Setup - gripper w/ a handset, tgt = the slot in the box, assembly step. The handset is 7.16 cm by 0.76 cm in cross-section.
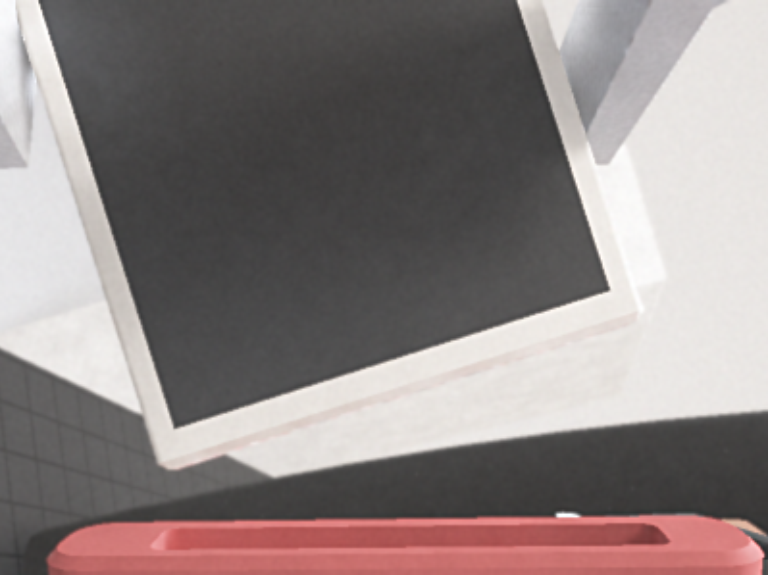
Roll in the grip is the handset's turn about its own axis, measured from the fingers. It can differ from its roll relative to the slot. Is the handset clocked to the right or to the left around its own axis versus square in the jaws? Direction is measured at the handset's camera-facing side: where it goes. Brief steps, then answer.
Across its tip, its midline runs from (172, 469) to (630, 323)
Square in the fingers, that would run from (170, 469) to (627, 325)
So it's rolled about 2° to the left
=> left

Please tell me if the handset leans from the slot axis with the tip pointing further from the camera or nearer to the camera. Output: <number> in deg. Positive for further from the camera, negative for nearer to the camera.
-13

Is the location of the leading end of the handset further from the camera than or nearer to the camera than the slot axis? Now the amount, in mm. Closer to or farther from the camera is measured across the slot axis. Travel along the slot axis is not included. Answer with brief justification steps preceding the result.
Tip at (401, 396), slot at (403, 536)
Gap along the axis ≈ 20.1 mm
Pushed straight in, it lands at (404, 529)
Its miss has a component of 6.8 px further from the camera
Scale that way ≈ 2.16 px/mm
Offset = 6.8 / 2.16 = 3.1 mm
=> further, 3.1 mm

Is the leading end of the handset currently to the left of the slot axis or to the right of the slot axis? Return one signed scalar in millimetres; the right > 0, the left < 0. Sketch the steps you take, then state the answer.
Tip at (401, 396), slot at (403, 536)
Gap along the axis ≈ 20.1 mm
Pushed straight in, it lands at (404, 529)
Its miss has a component of 1.3 px to the right
Scale that way ≈ 6.79 px/mm
Offset = 1.3 / 6.79 = 0.2 mm
=> 0.2

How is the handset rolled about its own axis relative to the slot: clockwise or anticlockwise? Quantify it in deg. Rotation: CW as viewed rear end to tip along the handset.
anticlockwise, 8 degrees

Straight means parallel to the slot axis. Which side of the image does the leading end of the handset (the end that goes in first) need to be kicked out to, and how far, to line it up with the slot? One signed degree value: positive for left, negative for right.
16°

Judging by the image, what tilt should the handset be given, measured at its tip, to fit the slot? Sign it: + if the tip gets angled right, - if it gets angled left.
-16°
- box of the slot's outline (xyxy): [146, 523, 674, 549]
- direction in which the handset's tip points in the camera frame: [0.30, 0.95, -0.01]
